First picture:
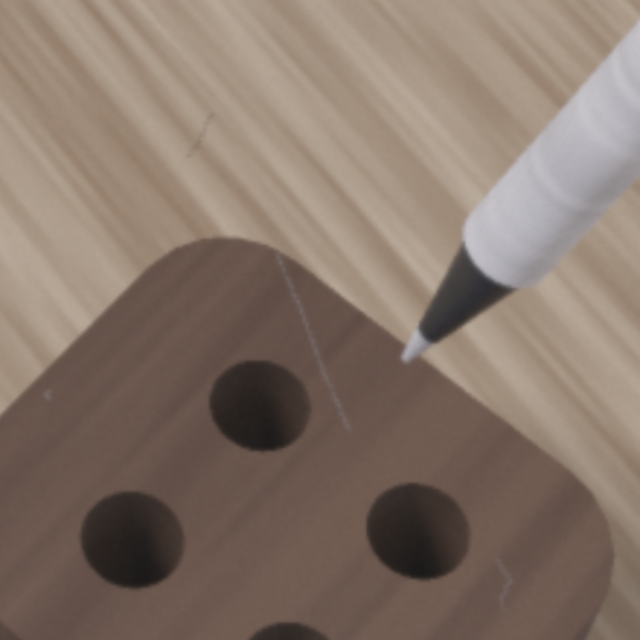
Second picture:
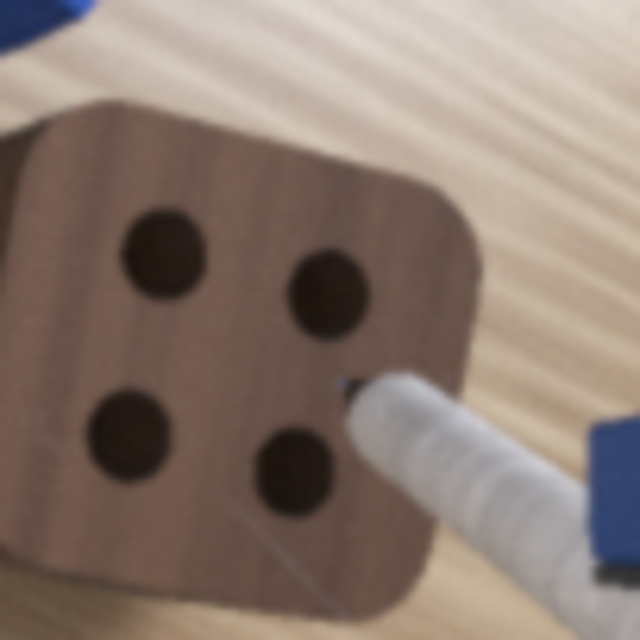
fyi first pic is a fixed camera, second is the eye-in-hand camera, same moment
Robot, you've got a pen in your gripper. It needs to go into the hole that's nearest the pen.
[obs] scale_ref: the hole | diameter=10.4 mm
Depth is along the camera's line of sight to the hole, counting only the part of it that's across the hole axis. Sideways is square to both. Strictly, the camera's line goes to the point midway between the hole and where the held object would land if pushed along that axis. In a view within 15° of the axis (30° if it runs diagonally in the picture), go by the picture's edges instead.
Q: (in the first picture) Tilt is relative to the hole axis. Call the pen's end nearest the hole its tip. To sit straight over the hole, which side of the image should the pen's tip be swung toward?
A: Right
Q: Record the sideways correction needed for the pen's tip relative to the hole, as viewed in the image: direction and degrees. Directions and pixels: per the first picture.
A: Right, 16°
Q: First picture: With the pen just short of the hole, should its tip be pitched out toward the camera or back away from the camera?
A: Back away from the camera
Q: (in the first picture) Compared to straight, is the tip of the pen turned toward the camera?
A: Yes
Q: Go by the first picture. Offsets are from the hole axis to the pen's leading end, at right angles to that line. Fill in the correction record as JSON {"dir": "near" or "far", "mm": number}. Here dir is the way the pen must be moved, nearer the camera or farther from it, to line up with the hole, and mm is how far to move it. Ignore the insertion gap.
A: {"dir": "far", "mm": 3.8}
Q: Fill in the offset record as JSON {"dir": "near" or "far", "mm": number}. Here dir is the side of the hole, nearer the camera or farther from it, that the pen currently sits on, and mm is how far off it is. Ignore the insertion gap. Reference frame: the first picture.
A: {"dir": "near", "mm": 3.8}
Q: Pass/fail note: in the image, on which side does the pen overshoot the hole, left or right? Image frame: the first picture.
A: Left
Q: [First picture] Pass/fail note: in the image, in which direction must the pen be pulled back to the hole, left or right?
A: Right
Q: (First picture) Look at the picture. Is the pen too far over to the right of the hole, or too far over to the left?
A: left
